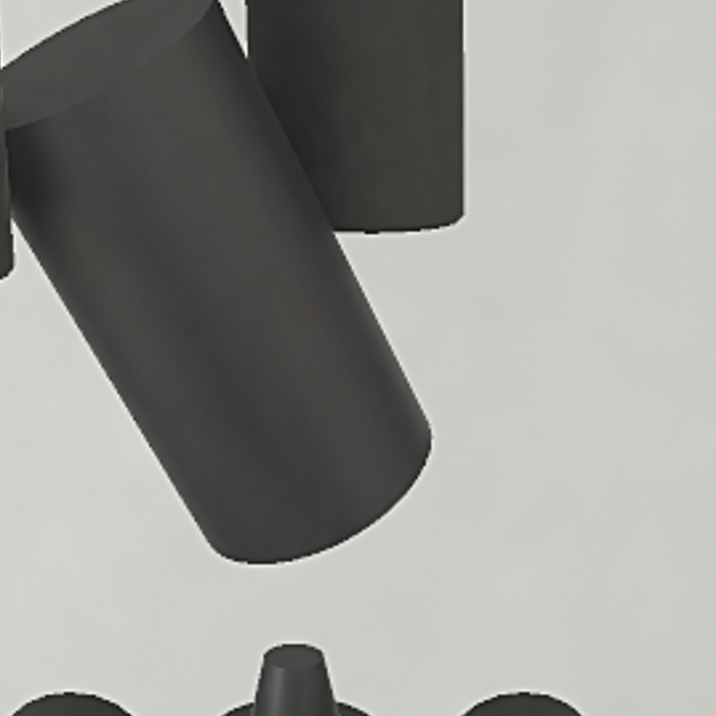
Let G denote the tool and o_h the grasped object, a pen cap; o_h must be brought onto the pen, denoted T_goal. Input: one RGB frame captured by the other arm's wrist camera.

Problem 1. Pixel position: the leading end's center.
(317, 480)

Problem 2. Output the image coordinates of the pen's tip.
(293, 656)

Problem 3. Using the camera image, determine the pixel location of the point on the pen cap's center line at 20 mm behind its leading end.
(193, 255)

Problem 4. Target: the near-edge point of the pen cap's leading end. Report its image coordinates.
(332, 550)

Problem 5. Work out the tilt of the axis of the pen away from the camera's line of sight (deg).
65

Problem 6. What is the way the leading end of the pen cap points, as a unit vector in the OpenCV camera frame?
[0.42, 0.78, 0.46]

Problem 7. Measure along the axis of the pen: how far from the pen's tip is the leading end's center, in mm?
14 mm

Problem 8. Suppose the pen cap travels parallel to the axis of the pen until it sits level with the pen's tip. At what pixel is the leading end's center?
(318, 662)

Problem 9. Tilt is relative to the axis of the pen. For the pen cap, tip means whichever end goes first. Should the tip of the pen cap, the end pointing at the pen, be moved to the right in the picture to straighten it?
No

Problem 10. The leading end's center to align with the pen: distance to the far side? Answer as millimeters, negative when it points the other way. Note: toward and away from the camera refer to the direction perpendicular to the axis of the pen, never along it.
1

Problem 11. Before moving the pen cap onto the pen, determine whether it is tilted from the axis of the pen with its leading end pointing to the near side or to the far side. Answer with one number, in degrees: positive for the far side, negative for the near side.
15

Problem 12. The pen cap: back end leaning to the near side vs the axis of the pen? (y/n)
Yes

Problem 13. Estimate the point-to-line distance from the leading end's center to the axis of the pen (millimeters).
2
